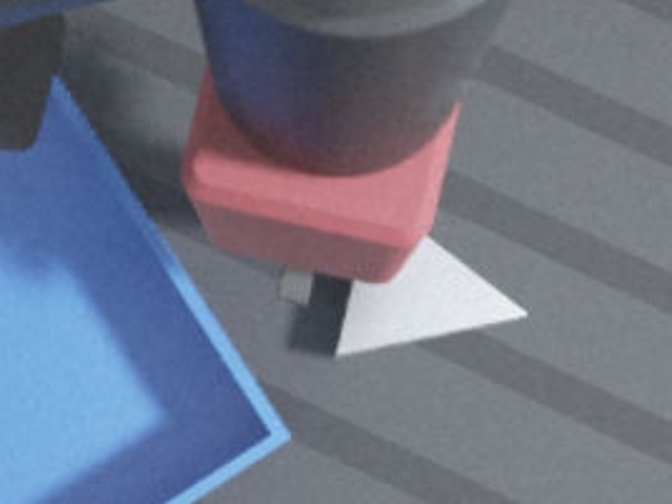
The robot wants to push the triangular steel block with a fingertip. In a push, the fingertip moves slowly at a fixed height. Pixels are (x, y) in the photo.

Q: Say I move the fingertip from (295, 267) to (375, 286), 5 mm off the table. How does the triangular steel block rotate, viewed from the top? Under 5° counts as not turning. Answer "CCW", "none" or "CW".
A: none
